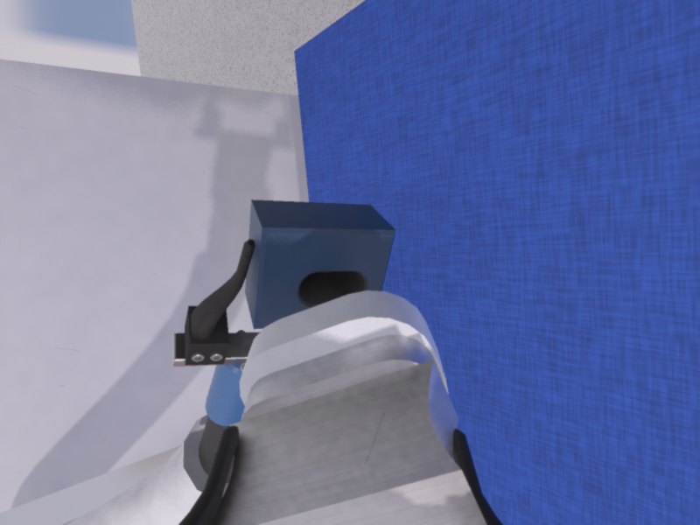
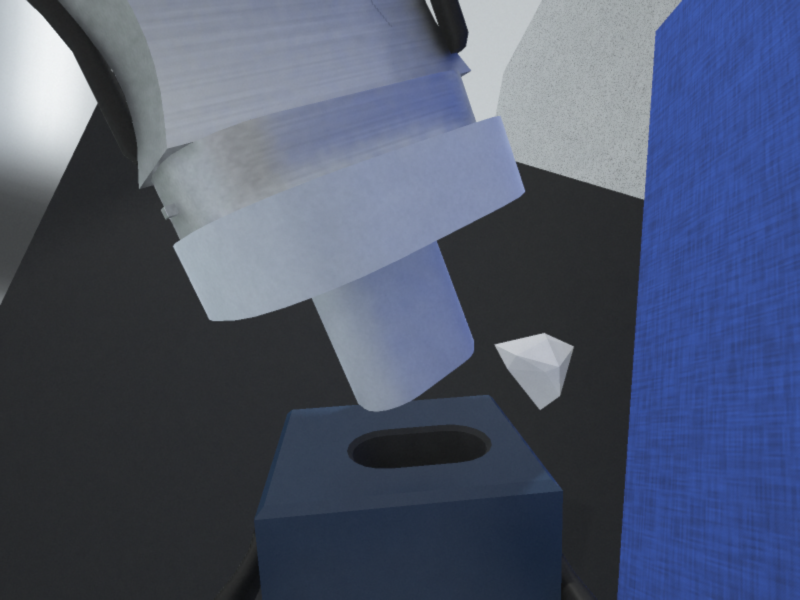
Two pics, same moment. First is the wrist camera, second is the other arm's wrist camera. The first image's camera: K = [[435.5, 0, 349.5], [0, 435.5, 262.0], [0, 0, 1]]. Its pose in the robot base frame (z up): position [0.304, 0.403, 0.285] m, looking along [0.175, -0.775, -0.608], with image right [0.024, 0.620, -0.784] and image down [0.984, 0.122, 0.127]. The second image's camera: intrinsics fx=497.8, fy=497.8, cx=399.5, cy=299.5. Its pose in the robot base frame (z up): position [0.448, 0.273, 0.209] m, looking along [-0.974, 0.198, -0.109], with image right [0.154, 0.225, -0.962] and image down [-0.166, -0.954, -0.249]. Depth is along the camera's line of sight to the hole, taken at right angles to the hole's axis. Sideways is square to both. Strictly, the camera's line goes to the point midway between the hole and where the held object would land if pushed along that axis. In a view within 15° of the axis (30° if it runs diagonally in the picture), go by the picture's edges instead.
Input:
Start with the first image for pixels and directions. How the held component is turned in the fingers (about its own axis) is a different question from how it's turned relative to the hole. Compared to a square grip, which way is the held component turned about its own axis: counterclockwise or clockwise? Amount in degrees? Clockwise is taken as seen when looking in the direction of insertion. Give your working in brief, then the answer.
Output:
Across its tip, its midline runs from (314, 328) to (377, 306)
Square in the fingers, that would run from (311, 316) to (379, 317)
So it's rolled about 24° counterclockwise
Final answer: 24° counterclockwise
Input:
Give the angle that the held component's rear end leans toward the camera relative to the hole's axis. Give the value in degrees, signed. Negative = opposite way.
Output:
10
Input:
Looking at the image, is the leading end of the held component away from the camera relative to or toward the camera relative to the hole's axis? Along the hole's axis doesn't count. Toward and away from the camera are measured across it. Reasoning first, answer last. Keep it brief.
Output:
The first image: tip at (345, 317), hole at (333, 289)
The second image: tip at (419, 375), hole at (419, 444)
Let g be the gap along the axis, d the offset away from the first image's camera, and s the offset to the right in the first image
s ≈ -1.2 mm
In the first image it looks 11.3 mm out along the axis: 0.6 g + 0.8 d = 11.3
In the second image it looks 13.0 mm out along the axis: 0.89 g - 0.35 d + 0.28 s = 13.0
Solving: g = 15.9 mm, d = 2.2 mm
Final answer: Away
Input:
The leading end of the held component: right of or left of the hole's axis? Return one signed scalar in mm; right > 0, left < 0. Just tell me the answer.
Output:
-1.2
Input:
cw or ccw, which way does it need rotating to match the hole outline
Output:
cw
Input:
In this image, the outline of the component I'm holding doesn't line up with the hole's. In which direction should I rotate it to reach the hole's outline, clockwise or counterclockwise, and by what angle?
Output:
Clockwise, 33°.
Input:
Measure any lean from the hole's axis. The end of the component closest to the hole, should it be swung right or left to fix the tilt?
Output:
It should be swung left.
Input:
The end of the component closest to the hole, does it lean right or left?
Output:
It leans right.
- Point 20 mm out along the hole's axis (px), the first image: (349, 318)
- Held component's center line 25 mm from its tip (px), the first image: (344, 362)
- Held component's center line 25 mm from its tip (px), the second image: (371, 255)
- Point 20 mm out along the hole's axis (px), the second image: (415, 350)
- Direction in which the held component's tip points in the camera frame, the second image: [0.36, 0.91, 0.21]
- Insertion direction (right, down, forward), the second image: [0.04, 0.98, 0.18]
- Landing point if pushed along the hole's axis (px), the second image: (422, 450)
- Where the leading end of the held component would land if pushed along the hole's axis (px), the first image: (333, 294)
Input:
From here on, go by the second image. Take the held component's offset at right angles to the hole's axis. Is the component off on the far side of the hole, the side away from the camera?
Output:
No
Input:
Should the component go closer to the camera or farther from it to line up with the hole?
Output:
Farther
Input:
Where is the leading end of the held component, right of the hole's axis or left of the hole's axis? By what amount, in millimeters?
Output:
0.6 mm right
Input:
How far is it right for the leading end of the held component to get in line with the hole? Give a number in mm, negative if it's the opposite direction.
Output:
-0.6
